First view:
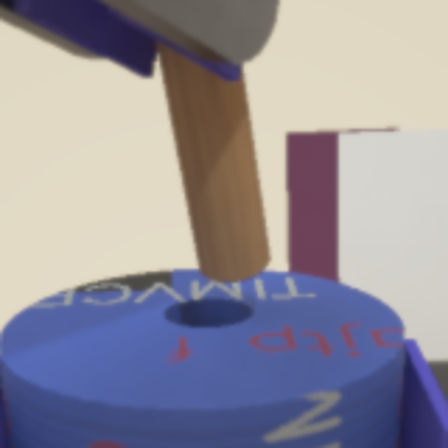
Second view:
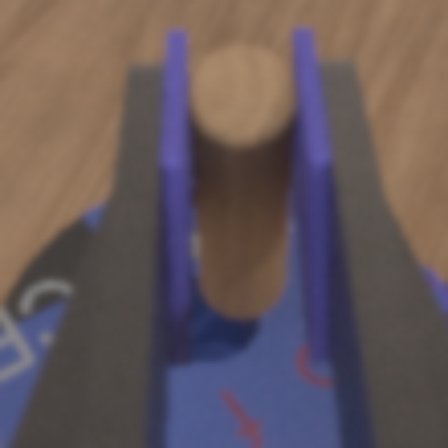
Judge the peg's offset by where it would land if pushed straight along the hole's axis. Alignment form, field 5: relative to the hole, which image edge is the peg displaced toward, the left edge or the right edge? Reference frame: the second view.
Right edge
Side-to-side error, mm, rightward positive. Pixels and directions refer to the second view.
3.7 mm
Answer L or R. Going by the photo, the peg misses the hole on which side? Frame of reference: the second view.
R
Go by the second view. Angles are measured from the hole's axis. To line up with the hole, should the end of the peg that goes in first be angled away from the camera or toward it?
toward
